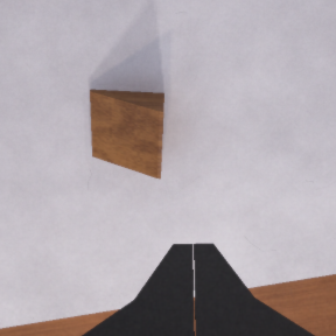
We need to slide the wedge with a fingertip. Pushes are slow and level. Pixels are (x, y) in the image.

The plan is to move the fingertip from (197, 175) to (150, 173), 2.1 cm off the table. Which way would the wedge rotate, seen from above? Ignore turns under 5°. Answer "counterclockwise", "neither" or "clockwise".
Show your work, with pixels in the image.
In the image, it goes mostly left.
The center of mass is at (136, 131). Projected to the push's height, it's at (134, 141).
The push's line passes below the center of mass.
Pushing left, below the center of mass, turns it clockwise.
Answer: clockwise
